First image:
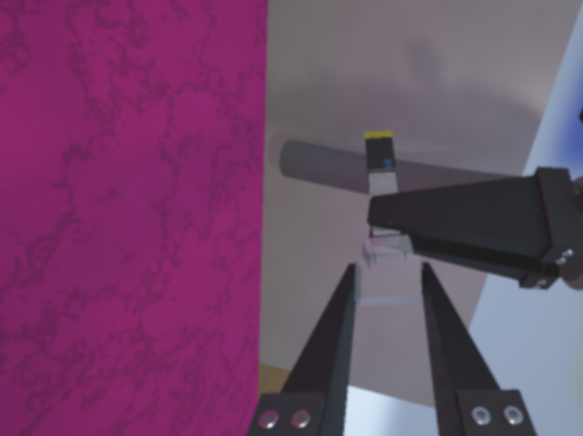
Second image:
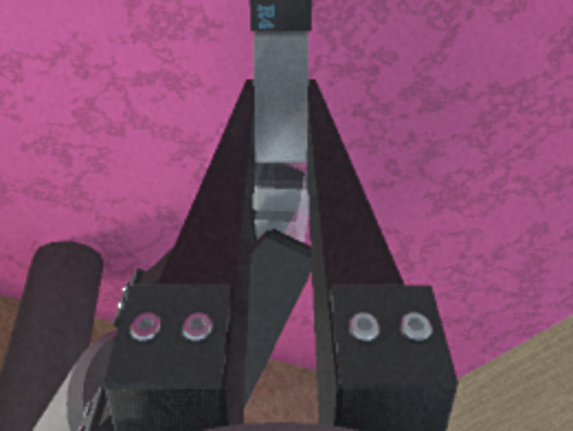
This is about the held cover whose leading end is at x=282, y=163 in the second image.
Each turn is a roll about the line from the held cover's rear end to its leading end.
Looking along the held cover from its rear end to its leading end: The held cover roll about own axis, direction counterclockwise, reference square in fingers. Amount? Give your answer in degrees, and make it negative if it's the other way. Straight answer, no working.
8.7
